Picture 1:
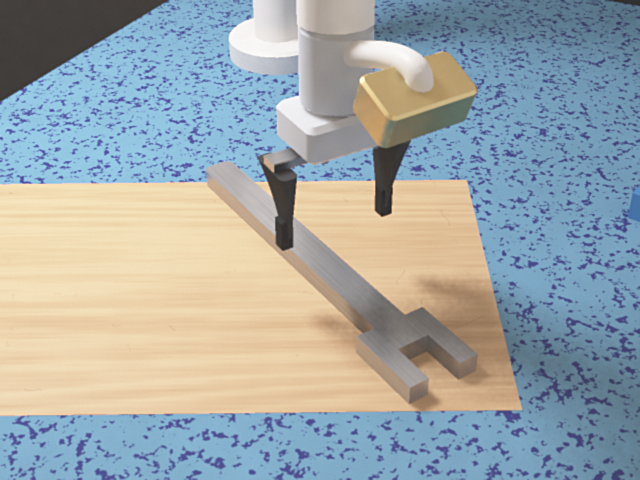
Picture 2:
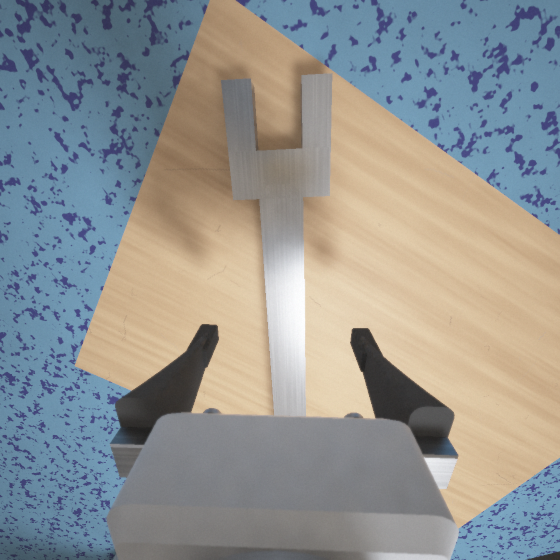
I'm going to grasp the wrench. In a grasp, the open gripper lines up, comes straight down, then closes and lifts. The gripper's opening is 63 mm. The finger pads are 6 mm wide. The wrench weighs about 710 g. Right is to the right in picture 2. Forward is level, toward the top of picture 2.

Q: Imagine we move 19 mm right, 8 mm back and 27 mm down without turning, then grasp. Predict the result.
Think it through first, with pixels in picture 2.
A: Open fingertips: [262, 320] and [371, 323]
Their height above the table: 20 mm
Way in: clear.
Between the pads: nothing. They close 6 mm short of it.
Answer: The fingers miss it, and close on air.

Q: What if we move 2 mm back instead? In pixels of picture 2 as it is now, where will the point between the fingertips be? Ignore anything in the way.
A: [284, 337]

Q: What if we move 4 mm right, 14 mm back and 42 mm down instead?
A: [291, 316]

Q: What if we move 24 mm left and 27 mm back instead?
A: [236, 378]

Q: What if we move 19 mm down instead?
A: [284, 315]

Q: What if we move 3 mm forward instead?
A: [284, 328]

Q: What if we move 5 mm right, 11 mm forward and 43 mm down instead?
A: [293, 280]

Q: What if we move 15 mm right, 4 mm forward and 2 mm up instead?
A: [317, 330]
